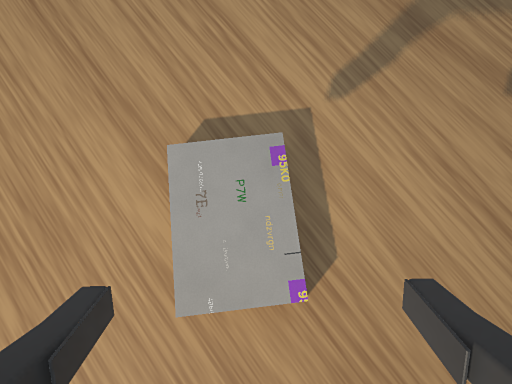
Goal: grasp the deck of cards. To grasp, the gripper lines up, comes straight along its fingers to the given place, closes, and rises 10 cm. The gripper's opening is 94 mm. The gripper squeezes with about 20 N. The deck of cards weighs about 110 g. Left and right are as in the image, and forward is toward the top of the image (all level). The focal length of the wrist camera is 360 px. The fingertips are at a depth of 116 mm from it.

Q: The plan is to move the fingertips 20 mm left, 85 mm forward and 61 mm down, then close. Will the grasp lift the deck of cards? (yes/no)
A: no
